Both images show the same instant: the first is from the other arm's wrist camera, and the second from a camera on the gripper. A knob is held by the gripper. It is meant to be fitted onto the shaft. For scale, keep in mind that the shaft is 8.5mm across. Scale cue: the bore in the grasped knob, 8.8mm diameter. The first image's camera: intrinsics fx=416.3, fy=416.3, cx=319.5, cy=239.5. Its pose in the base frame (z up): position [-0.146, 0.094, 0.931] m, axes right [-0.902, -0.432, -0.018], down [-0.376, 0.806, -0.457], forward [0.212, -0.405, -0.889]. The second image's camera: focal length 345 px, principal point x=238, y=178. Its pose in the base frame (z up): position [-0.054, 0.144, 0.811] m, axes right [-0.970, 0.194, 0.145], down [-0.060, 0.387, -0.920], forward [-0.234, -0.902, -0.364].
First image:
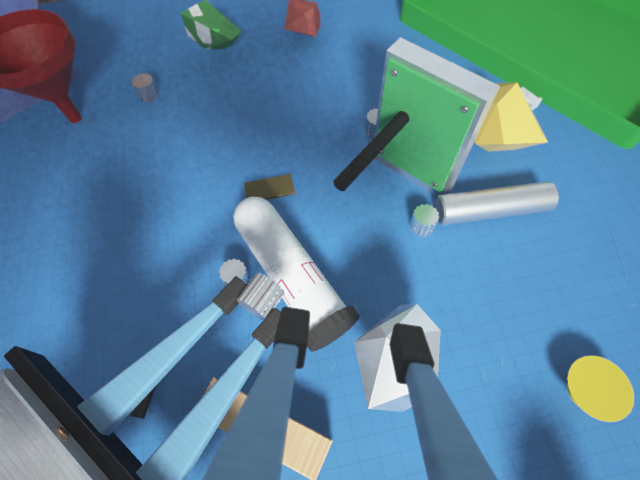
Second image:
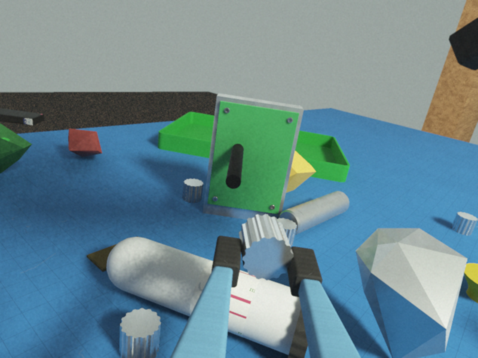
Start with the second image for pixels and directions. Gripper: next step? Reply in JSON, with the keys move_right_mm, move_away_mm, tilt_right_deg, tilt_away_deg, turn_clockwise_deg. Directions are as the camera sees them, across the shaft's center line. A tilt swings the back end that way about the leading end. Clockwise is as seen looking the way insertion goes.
{"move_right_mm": -13.4, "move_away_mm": 7.8, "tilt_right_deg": -7, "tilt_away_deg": 0, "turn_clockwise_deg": 0}
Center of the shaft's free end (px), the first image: x=338, y=186
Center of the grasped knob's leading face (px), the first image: x=270, y=283
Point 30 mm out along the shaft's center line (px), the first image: x=303, y=223
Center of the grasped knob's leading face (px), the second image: x=261, y=234
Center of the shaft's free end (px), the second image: x=233, y=182
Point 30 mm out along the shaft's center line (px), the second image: x=229, y=206
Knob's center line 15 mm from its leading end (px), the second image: x=268, y=258
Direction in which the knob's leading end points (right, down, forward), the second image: [-0.08, -0.37, 0.92]
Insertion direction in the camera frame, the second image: [0.04, -0.36, 0.93]
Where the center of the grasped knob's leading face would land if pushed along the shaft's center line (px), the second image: x=258, y=170
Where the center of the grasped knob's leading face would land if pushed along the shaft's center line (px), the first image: x=357, y=188
